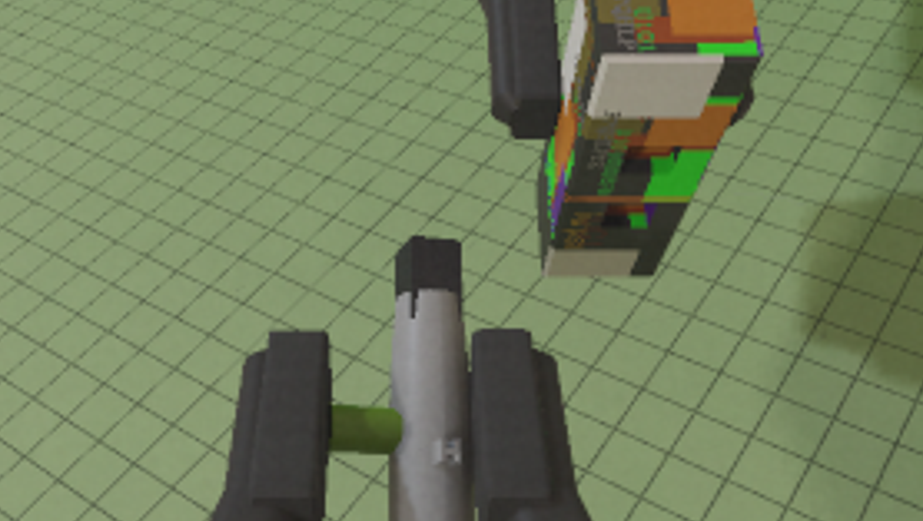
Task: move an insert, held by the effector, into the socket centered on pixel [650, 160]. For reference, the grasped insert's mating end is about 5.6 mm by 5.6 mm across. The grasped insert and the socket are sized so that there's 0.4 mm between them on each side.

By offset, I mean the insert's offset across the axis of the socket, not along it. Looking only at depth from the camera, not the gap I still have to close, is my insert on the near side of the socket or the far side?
It's on the near side.

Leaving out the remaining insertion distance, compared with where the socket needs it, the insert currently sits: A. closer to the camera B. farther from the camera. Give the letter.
A

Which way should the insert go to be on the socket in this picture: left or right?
right

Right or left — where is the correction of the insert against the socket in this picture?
Right

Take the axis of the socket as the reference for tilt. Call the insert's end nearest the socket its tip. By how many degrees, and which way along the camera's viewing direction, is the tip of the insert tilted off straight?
6.6° toward the camera

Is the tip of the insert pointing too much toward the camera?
Yes

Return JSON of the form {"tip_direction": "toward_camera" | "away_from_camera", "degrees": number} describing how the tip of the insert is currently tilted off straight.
{"tip_direction": "toward_camera", "degrees": 6.6}
